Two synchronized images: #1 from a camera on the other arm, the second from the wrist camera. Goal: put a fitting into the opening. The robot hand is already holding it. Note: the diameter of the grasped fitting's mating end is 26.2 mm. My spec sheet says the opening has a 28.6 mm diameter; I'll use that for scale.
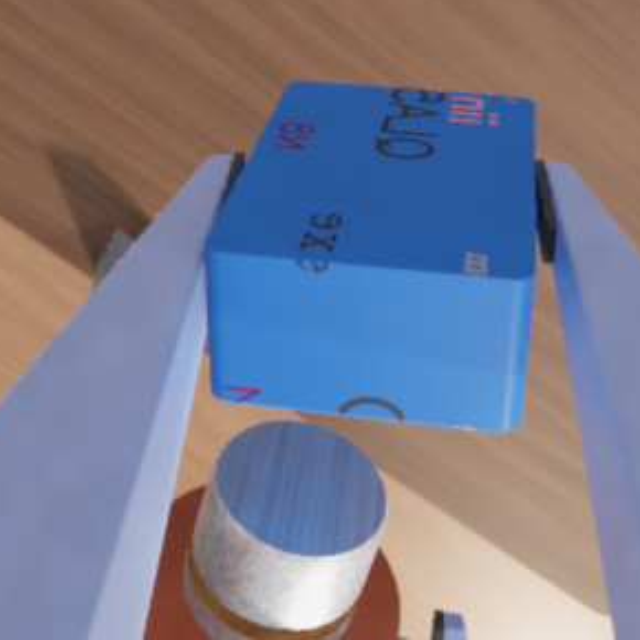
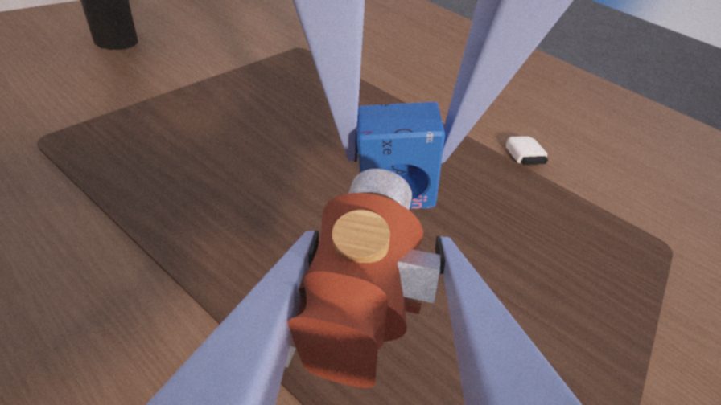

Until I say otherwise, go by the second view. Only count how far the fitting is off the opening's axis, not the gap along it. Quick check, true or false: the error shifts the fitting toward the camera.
True
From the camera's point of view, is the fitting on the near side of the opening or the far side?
The near side.
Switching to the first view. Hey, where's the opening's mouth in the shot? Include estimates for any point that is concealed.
[392, 281]
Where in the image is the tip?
[302, 484]
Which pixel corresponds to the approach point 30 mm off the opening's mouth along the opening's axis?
[386, 438]
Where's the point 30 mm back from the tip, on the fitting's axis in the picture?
[255, 625]
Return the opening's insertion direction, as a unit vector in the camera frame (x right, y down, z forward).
[0.02, -0.92, -0.39]
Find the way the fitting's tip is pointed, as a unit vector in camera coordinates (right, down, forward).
[0.27, -0.87, -0.41]
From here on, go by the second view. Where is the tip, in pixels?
[382, 189]
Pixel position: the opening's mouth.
[400, 185]
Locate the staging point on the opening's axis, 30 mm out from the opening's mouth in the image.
[405, 233]
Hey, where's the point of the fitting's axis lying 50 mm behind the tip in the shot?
[353, 292]
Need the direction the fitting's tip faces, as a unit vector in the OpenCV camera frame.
[0.24, -0.76, 0.61]
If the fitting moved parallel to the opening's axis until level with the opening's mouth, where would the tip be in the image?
[380, 155]
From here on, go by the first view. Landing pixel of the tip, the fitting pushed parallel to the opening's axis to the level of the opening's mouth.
[302, 361]
